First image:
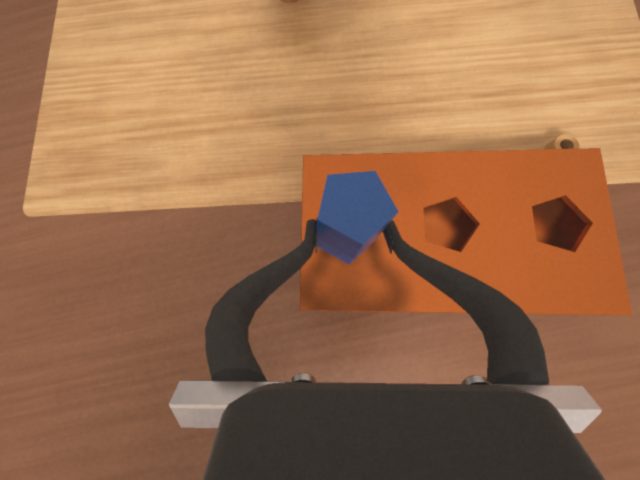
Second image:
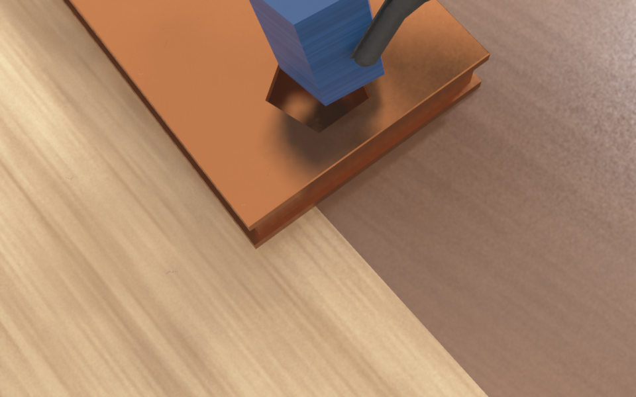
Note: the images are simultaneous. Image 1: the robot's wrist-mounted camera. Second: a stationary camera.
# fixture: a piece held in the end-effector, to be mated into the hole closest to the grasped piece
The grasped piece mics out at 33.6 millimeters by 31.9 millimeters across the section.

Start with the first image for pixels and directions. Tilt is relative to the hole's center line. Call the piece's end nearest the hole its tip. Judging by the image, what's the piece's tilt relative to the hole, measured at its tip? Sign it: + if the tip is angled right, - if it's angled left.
-5°
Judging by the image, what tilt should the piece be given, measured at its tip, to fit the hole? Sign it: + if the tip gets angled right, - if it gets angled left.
5°
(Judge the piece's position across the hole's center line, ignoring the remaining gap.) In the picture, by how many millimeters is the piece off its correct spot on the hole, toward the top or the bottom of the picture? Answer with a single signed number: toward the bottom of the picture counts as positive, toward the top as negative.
+7.4 mm
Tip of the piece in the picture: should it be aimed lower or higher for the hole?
higher
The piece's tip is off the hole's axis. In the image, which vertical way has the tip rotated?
Down
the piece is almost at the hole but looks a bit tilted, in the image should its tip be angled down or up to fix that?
its tip should be angled up.
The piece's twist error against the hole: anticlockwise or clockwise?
The twist error is clockwise.
